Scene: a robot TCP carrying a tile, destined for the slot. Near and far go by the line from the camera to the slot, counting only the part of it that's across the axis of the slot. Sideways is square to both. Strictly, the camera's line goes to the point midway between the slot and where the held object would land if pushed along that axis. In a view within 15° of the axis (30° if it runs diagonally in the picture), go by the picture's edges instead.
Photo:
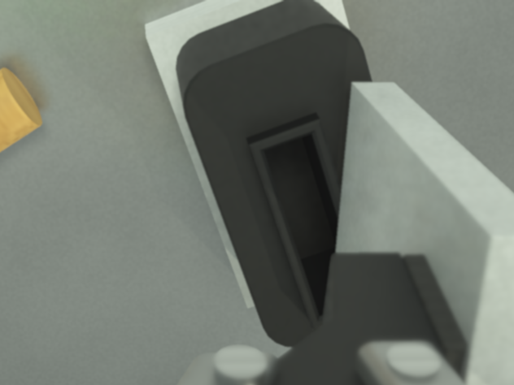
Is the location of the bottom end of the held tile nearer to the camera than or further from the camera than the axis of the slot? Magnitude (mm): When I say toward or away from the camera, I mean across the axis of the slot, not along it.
nearer, 4 mm
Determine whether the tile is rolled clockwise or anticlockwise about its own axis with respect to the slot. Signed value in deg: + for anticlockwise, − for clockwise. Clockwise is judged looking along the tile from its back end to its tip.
-21
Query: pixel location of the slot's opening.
[316, 230]
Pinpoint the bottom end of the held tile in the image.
[362, 176]
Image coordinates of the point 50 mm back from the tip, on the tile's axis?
[473, 339]
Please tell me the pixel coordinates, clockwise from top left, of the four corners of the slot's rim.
[264, 152], [312, 134], [364, 303], [320, 318]
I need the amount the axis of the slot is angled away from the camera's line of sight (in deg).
25°
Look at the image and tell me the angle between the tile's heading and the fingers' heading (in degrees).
9°
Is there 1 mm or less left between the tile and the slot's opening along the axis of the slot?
yes
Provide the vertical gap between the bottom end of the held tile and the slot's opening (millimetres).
0 mm
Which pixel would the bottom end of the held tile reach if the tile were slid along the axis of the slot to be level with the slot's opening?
[362, 176]
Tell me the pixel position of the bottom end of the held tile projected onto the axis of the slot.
[316, 231]
